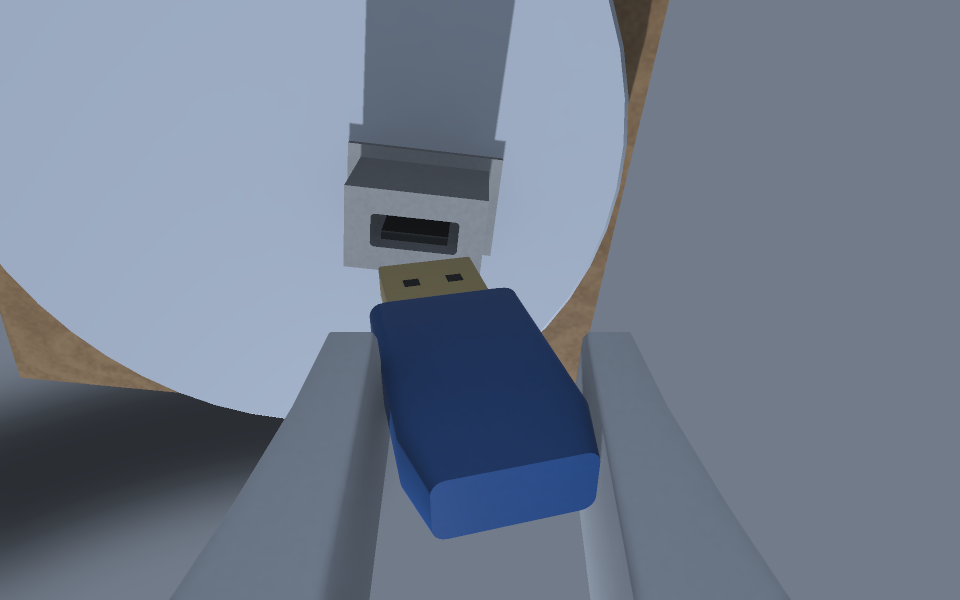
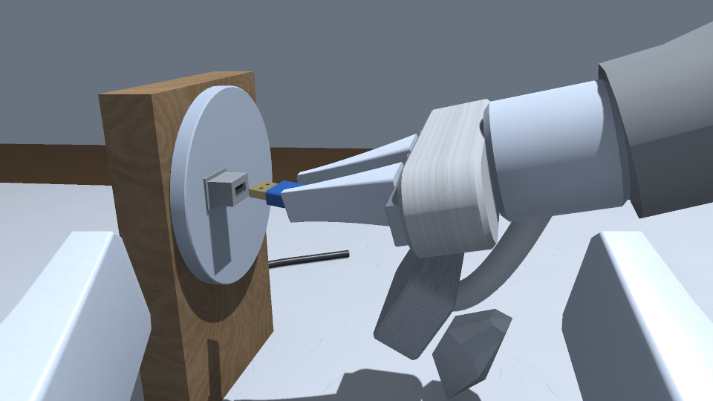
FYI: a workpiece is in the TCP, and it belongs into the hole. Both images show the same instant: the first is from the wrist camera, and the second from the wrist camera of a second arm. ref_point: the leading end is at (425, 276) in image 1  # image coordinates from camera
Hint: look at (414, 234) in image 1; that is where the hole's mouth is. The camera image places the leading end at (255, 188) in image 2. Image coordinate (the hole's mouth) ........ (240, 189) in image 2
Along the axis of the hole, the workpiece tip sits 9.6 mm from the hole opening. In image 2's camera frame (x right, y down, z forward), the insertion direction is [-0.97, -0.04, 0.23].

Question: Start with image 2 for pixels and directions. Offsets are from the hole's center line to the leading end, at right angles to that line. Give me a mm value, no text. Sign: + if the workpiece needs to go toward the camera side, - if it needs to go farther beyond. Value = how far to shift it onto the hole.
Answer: -3
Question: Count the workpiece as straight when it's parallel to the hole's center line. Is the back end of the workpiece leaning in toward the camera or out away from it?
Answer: toward
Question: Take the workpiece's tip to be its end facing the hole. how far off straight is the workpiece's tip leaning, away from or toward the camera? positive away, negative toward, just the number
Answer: +14°
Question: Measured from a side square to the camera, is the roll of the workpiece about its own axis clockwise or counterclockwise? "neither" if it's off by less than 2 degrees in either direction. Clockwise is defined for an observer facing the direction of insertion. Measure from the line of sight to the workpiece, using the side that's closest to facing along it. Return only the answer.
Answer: counterclockwise
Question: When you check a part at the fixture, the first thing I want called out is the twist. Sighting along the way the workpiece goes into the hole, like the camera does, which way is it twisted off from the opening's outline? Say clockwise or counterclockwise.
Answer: counterclockwise
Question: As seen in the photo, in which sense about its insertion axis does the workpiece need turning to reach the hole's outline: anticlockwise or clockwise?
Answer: clockwise
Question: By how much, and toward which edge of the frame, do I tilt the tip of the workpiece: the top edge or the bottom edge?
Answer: 7° toward the bottom edge
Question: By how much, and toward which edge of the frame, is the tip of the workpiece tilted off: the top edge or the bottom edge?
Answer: 7° toward the top edge
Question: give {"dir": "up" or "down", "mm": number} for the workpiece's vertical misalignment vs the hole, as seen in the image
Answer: {"dir": "up", "mm": 1}
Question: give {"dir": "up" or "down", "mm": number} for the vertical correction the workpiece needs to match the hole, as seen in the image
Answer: {"dir": "down", "mm": 1}
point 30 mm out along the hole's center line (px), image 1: (384, 355)
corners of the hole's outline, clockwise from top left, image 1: (370, 213), (459, 223), (456, 255), (369, 246)
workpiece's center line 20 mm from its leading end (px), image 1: (460, 360)
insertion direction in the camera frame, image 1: [0.01, -0.50, 0.87]
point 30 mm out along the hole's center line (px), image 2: (295, 191)
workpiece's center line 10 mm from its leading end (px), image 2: (271, 191)
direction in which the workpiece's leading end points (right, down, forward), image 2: [-0.88, -0.16, 0.46]
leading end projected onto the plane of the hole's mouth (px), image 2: (238, 188)
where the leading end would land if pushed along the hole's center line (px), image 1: (431, 245)
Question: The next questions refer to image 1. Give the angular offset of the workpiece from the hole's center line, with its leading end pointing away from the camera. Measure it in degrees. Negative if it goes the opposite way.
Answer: 5
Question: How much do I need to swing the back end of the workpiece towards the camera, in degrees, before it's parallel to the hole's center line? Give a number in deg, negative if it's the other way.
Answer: -5
